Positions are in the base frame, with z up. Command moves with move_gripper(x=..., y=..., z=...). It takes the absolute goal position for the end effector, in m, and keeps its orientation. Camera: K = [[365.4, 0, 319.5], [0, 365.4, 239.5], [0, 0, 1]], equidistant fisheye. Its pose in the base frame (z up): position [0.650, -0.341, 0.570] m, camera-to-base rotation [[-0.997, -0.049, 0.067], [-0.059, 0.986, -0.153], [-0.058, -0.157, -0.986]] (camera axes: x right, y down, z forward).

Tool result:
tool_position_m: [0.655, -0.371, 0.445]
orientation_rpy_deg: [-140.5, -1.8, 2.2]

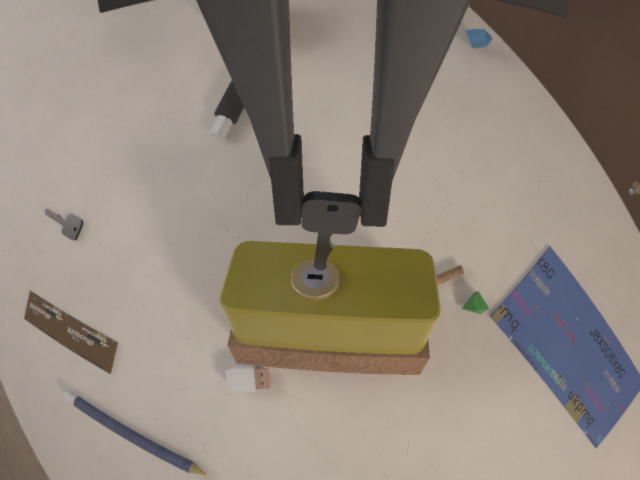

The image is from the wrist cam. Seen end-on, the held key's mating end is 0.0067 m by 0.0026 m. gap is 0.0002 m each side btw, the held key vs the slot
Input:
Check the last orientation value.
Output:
[-140.5, -1.8, 2.2]
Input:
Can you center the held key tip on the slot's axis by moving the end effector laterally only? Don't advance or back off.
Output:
move_gripper(x=0.658, y=-0.371, z=0.445)
